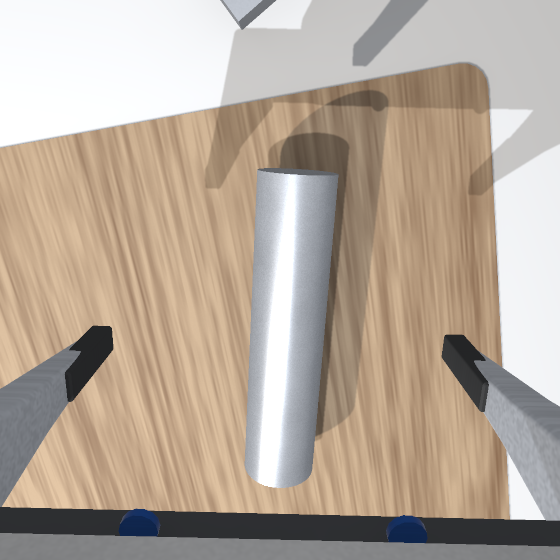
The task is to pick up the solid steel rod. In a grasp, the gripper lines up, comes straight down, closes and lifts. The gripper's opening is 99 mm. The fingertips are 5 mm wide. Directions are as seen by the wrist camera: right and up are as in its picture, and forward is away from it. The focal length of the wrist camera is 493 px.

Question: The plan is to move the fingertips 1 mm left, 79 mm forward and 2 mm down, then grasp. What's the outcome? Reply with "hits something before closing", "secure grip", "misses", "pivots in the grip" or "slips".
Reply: secure grip
